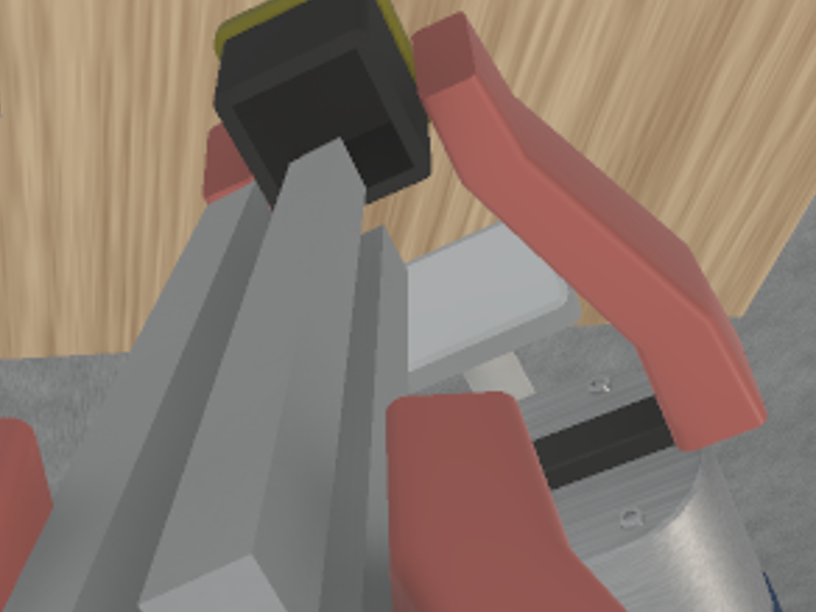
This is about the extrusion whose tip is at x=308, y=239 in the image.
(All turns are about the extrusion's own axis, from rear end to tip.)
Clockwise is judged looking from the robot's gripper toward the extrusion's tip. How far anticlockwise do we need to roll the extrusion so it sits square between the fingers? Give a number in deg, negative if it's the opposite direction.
-23
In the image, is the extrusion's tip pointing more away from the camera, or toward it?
away
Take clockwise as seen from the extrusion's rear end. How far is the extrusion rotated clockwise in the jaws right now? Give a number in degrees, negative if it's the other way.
-23
